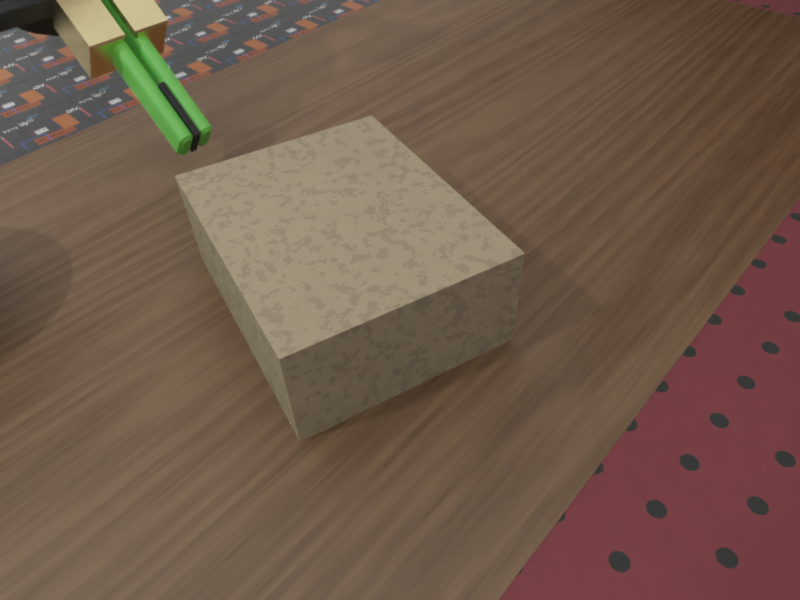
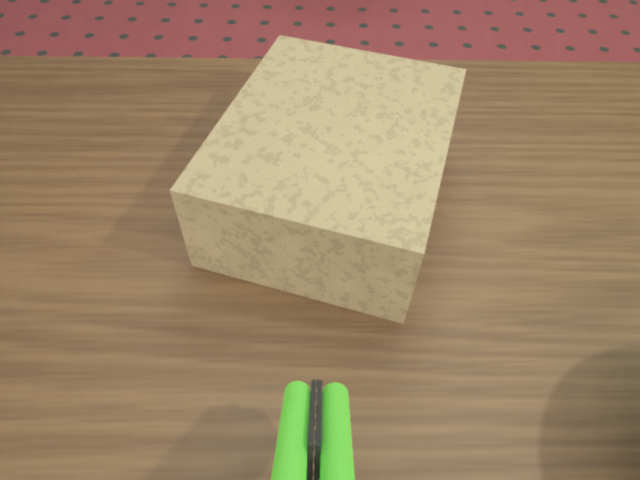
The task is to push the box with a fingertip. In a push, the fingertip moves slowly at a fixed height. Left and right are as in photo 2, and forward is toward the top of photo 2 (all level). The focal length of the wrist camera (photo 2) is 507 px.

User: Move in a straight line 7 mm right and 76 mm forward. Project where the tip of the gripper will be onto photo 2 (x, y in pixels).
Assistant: (335, 214)

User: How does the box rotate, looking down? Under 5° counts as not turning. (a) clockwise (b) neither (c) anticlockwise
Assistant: b

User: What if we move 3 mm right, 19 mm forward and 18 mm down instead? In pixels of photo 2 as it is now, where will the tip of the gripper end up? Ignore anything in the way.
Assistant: (325, 372)

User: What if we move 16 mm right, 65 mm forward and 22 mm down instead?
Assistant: (355, 271)
